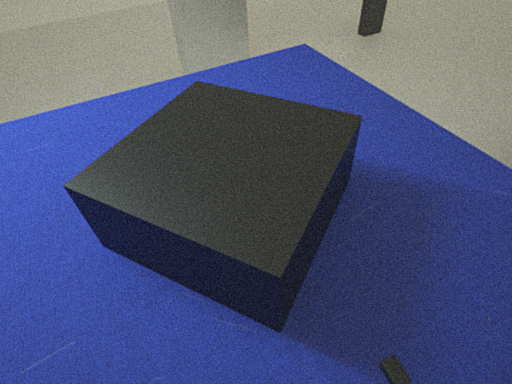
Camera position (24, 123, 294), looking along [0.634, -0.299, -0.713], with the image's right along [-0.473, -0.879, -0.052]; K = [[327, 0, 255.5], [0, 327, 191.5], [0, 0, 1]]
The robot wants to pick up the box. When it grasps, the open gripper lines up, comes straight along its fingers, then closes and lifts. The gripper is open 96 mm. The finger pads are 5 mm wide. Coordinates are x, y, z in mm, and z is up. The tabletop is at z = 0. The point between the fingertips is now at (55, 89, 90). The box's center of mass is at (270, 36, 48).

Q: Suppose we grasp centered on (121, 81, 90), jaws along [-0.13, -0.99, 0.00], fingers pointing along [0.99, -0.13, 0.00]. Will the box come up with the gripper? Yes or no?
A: No
